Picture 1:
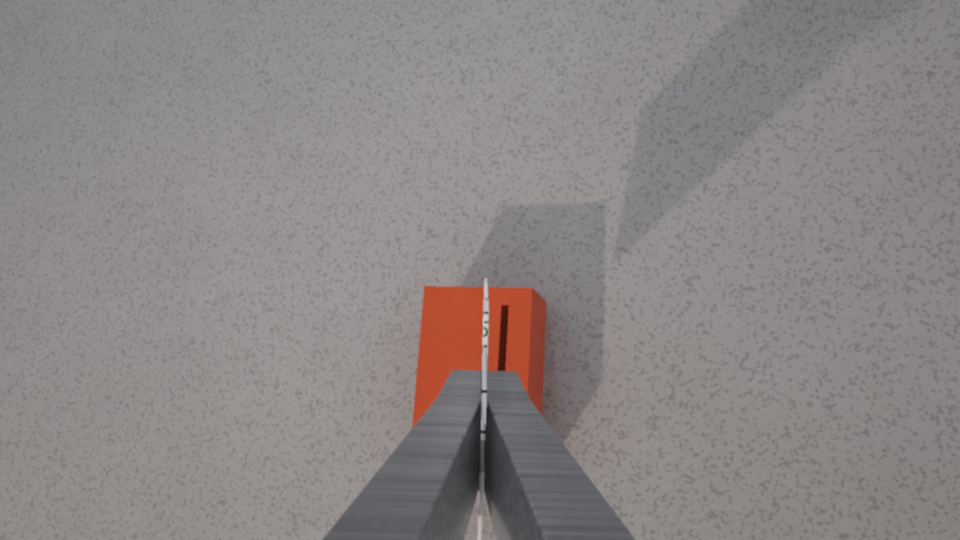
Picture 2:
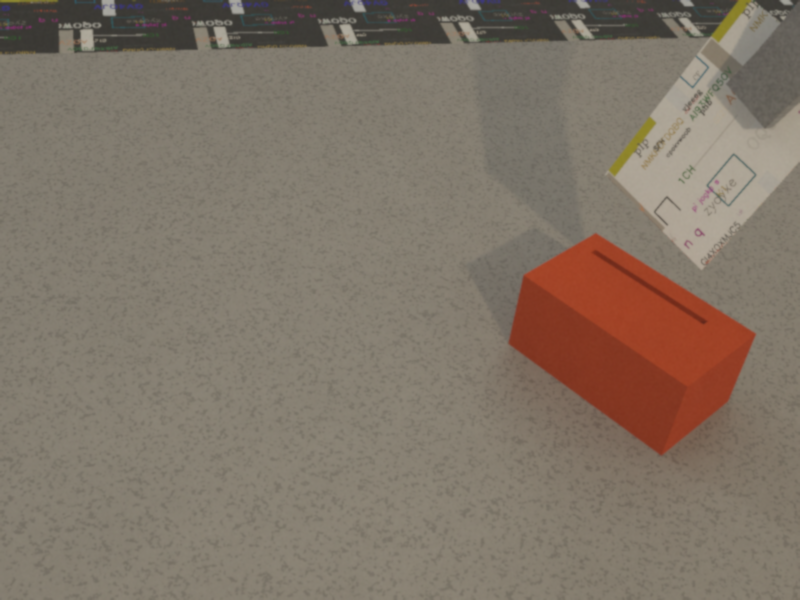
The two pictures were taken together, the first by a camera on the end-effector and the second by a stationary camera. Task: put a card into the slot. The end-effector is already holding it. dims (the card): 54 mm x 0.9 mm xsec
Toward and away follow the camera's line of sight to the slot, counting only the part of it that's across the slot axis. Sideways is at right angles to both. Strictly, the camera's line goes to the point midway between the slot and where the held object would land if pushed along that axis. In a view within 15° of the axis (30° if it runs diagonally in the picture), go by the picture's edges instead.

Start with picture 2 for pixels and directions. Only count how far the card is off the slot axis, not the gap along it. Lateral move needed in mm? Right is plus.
6 mm
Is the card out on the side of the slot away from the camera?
Yes
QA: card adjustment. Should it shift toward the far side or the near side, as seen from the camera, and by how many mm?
Near side, 3 mm
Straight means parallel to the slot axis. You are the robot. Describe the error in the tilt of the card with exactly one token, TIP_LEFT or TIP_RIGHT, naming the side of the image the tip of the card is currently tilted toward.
TIP_LEFT
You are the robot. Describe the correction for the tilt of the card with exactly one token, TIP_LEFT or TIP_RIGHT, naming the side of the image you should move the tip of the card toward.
TIP_RIGHT
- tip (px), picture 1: x=483, y=354
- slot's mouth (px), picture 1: x=501, y=375
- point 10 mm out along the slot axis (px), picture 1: x=495, y=374
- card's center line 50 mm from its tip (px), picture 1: x=483, y=396
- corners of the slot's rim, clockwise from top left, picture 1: x=501, y=304, x=508, y=305, x=501, y=449, x=493, y=448
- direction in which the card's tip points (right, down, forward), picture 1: [0.01, -0.06, 1.00]
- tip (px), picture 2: x=652, y=221
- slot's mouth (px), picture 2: x=647, y=285
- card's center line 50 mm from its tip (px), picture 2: x=734, y=122
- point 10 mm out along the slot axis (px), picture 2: x=653, y=266
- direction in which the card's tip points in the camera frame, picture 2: [-0.46, 0.68, 0.57]
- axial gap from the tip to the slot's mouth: 28 mm
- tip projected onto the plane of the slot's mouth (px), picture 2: x=635, y=277
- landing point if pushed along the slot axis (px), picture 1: x=501, y=359
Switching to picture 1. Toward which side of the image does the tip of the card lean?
Left
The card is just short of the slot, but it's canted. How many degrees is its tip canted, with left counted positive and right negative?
+14°
